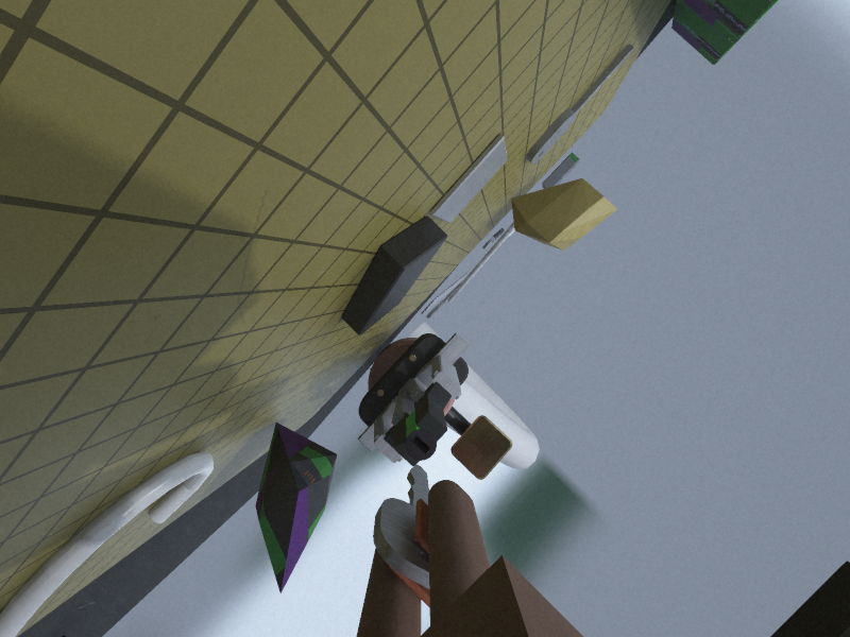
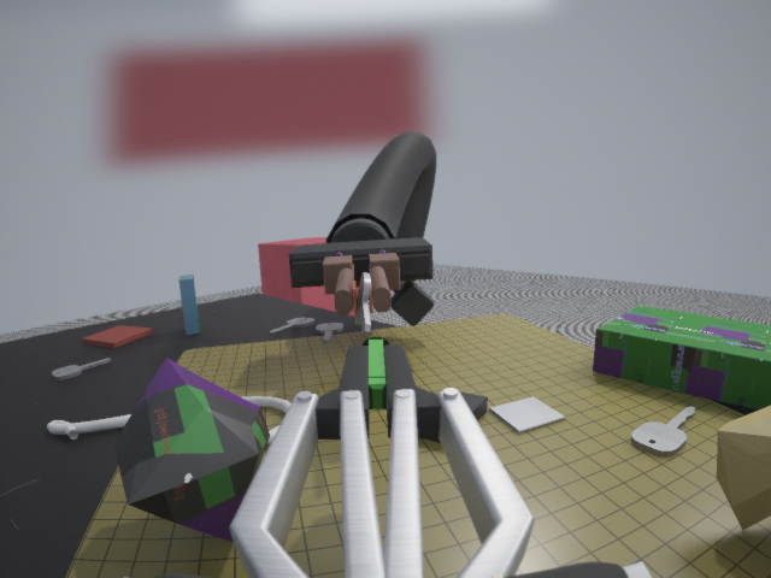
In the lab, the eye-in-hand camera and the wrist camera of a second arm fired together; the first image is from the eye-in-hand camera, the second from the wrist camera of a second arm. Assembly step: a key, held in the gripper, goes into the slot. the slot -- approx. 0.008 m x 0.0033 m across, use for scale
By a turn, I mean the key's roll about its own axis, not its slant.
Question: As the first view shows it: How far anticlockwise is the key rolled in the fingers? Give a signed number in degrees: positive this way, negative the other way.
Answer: 14
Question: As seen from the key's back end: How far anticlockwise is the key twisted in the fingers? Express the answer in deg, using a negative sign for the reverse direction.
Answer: 14
